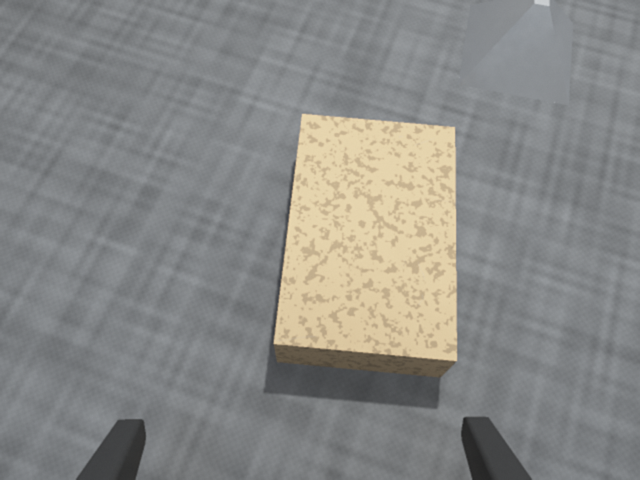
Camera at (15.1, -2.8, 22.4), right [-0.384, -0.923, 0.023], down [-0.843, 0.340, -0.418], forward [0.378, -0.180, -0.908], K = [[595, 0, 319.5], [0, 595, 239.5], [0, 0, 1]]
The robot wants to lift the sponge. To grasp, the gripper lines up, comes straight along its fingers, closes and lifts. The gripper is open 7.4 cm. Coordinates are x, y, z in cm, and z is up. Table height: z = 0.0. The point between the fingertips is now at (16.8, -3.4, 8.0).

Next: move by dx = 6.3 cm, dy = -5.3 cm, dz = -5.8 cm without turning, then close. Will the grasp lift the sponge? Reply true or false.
true
